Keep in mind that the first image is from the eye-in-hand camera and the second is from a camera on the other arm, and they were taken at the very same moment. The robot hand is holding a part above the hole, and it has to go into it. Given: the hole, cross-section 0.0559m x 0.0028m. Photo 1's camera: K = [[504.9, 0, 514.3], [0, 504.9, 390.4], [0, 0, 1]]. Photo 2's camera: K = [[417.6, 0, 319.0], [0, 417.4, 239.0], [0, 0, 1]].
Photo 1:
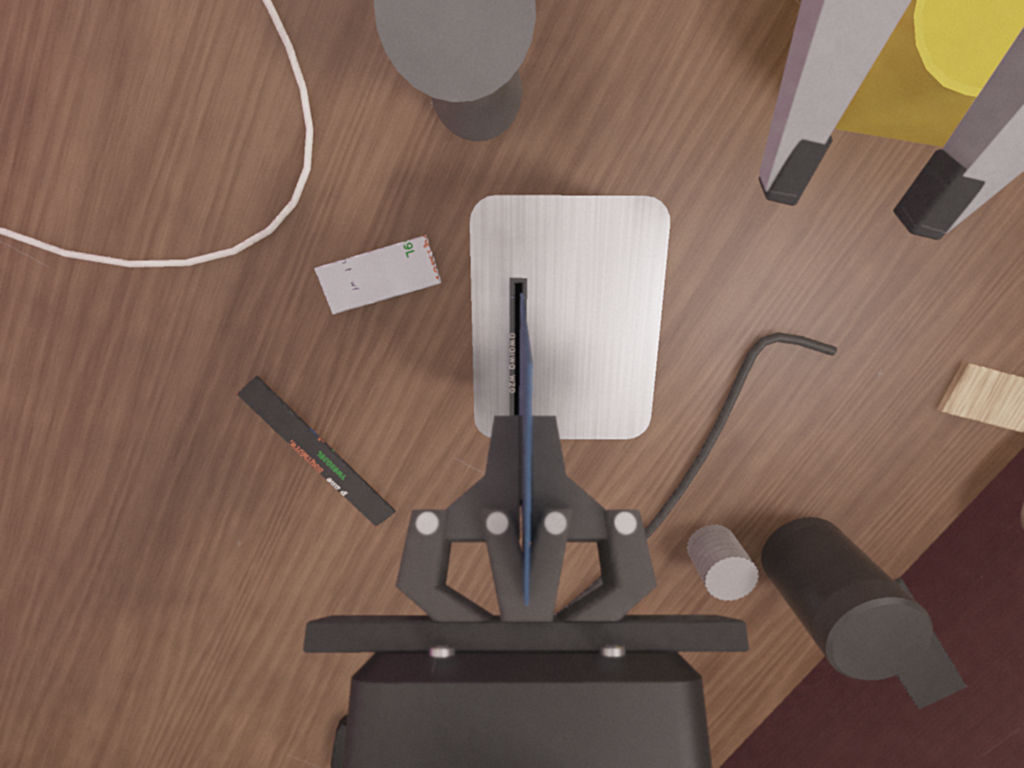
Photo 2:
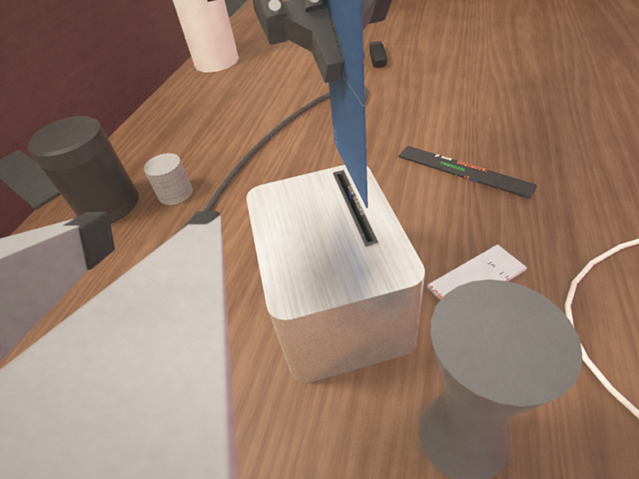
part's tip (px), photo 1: (521, 371)
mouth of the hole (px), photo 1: (518, 356)
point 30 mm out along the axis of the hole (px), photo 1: (519, 379)
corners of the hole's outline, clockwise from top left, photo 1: (514, 283), (522, 283), (521, 423), (514, 423)
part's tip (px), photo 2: (349, 173)
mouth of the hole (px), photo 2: (353, 203)
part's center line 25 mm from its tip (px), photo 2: (346, 128)
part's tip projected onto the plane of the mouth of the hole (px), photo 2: (352, 204)
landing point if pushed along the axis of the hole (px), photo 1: (520, 356)

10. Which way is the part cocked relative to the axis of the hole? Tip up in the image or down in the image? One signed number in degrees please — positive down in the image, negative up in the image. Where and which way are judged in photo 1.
0

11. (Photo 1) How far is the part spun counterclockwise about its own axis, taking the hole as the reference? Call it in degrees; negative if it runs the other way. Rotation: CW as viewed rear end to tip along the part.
0
